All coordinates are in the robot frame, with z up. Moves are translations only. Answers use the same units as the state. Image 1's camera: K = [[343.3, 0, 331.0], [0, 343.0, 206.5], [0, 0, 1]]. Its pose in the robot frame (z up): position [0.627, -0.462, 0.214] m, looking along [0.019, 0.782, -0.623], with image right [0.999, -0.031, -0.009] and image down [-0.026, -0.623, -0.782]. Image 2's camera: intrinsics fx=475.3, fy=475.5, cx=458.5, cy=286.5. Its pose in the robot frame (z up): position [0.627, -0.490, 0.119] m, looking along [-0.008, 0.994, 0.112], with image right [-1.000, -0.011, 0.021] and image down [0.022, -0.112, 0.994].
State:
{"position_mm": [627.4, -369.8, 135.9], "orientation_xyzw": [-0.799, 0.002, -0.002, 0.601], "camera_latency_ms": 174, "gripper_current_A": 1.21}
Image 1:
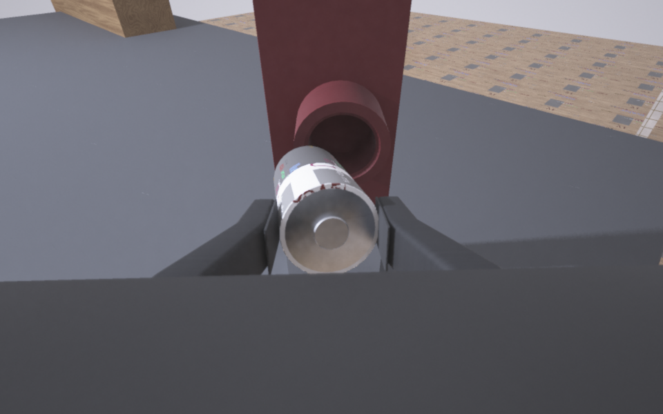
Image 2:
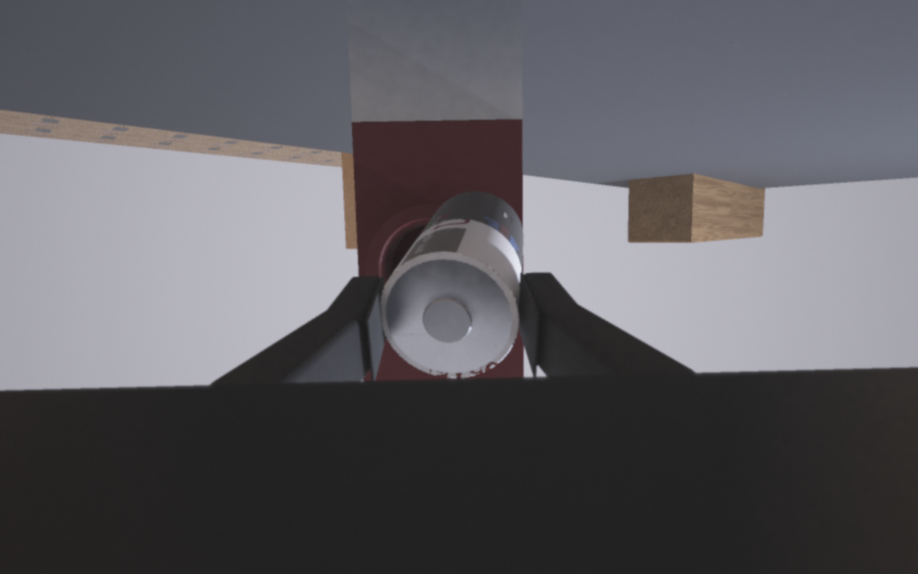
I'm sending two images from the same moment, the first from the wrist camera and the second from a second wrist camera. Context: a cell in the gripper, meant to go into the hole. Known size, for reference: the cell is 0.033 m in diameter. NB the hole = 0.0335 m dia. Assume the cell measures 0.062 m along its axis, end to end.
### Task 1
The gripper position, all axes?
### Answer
[627.4, -369.8, 135.9]

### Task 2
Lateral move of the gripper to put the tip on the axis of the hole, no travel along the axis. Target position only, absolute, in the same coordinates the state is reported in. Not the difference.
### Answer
[644.4, -369.9, 147.0]
